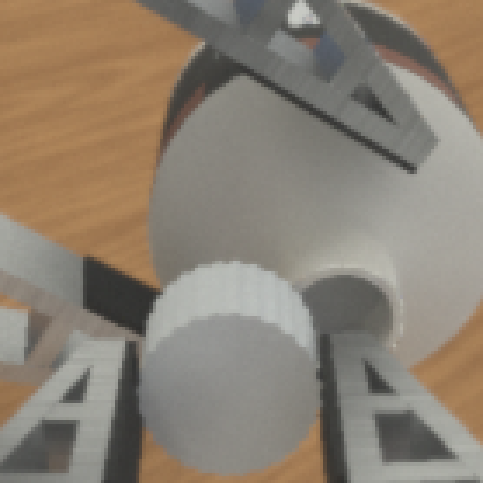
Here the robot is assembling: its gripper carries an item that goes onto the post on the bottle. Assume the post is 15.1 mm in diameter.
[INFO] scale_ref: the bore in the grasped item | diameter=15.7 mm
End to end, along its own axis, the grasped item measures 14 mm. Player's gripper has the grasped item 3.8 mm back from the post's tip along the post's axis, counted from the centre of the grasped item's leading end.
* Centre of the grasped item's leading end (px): x=230, y=338
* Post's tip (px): x=341, y=321
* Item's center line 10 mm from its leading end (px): x=229, y=378
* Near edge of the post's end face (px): x=338, y=264
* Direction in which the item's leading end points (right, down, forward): [-0.04, -0.35, 0.94]
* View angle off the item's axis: 25°
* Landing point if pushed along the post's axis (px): x=230, y=323

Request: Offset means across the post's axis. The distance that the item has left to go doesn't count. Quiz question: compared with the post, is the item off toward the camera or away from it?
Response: Toward it

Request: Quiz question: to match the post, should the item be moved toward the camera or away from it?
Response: Away from it

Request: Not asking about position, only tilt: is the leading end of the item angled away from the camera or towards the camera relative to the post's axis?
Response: Away

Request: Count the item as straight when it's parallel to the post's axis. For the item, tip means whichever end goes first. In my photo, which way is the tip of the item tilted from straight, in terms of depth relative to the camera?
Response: Away from the camera

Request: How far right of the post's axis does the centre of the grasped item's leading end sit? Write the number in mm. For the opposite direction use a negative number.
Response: -13.1

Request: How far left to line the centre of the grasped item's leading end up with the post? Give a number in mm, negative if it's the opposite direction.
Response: -13.1
